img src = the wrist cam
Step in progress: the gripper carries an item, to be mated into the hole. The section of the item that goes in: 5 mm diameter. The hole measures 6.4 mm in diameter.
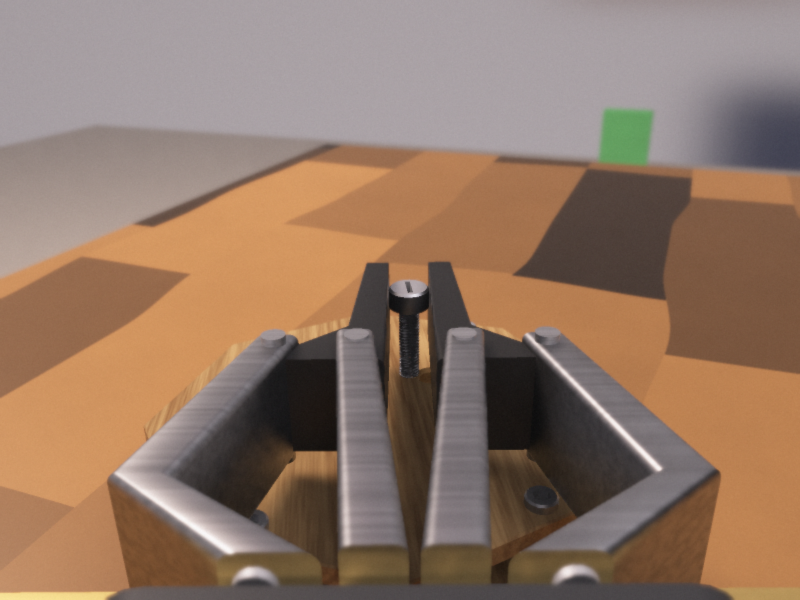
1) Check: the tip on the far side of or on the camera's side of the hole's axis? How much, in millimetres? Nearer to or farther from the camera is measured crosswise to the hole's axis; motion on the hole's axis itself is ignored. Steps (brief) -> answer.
Tip at (409, 373), hole at (431, 375)
Gap along the axis ≈ 0.2 mm
Pushed straight in, it lands at (409, 374)
Its miss has a component of 0.6 px away from the camera
Scale that way ≈ 2.0 px/mm
Offset = 0.6 / 2.0 = 0.3 mm
=> 0.3 mm to the far side
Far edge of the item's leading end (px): (409, 368)
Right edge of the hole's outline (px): (444, 375)
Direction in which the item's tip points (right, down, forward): [0.01, 0.91, 0.42]
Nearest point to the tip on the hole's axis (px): (431, 374)
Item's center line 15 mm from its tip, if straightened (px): (408, 318)
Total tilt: 2°
